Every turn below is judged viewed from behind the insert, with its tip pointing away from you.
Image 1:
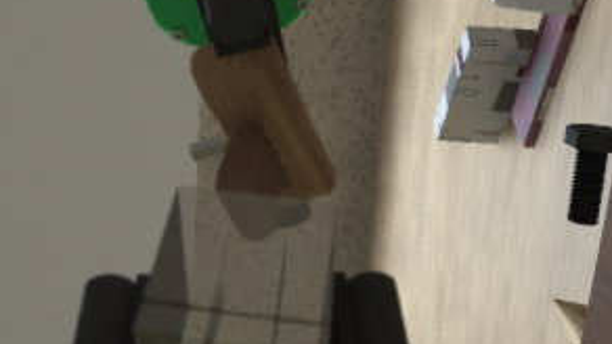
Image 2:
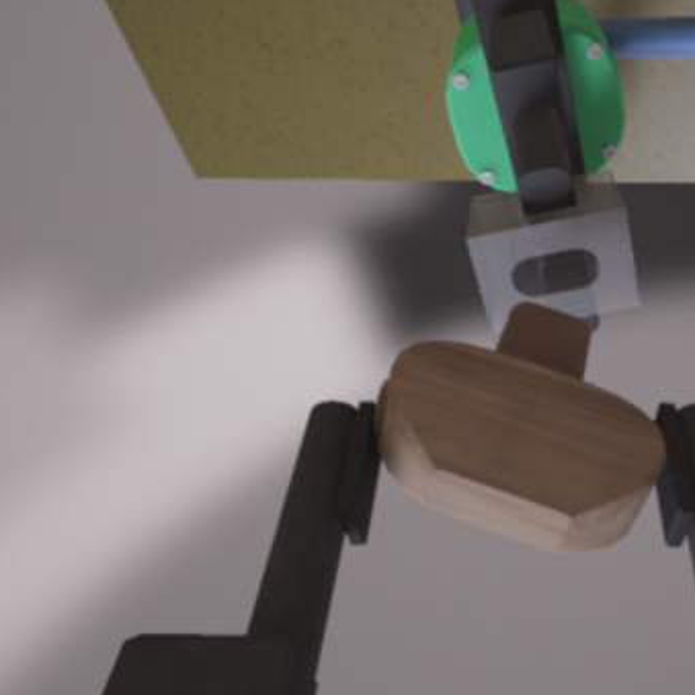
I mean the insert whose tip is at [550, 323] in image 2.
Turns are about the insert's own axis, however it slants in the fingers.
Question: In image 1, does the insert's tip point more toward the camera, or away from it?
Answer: Toward

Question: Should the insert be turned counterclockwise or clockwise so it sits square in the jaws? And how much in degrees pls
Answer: 14° counterclockwise
